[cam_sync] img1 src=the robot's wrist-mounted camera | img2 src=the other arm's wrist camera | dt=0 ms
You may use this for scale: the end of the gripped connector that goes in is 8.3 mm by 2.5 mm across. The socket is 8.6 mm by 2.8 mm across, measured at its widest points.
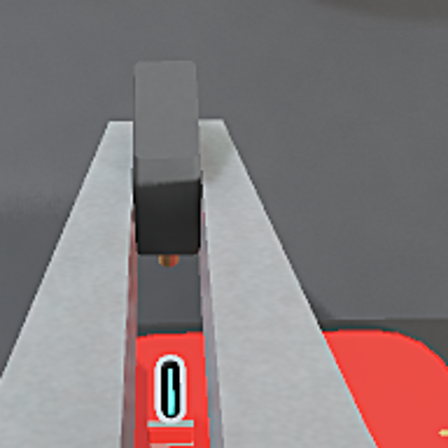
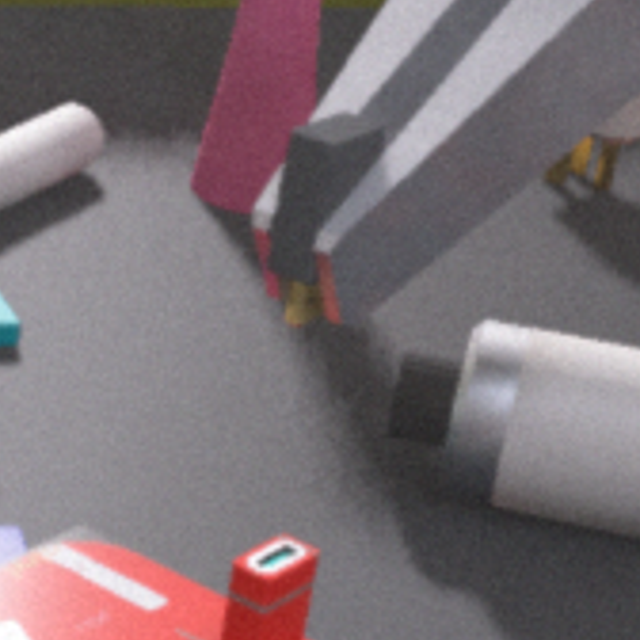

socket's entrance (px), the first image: (170, 388)
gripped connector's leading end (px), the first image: (168, 236)
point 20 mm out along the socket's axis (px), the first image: (169, 325)
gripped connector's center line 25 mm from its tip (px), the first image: (165, 114)
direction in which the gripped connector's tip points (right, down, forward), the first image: [0.01, 0.66, 0.75]
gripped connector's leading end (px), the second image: (306, 316)
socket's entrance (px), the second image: (276, 556)
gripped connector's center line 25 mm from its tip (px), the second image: (337, 136)
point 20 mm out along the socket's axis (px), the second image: (298, 430)
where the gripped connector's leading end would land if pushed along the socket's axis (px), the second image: (264, 563)
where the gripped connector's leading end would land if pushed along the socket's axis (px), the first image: (170, 370)
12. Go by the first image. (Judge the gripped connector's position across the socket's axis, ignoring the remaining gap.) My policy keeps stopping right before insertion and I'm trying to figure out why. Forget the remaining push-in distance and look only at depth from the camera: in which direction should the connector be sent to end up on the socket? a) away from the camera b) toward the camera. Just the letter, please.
b
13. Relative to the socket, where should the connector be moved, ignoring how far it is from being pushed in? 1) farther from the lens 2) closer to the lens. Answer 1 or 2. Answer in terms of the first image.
2
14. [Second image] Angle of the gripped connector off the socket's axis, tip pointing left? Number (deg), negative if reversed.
0
